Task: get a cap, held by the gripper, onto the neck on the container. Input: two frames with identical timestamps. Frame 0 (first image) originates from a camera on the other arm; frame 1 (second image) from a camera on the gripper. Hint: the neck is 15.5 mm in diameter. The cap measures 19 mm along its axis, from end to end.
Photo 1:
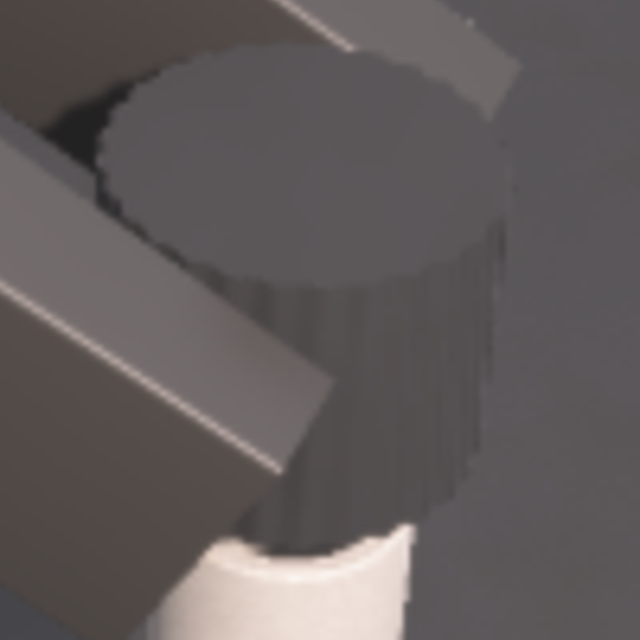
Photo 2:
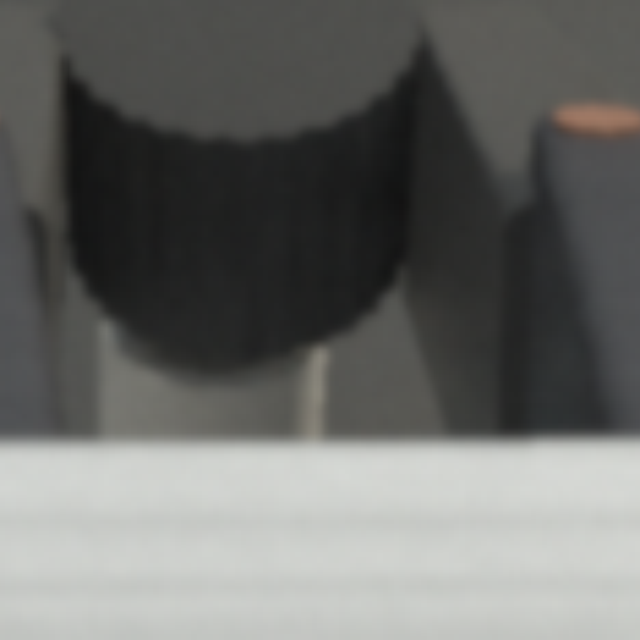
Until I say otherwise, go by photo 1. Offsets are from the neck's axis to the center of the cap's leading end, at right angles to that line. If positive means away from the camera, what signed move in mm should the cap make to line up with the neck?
+1.3 mm
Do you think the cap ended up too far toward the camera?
Yes
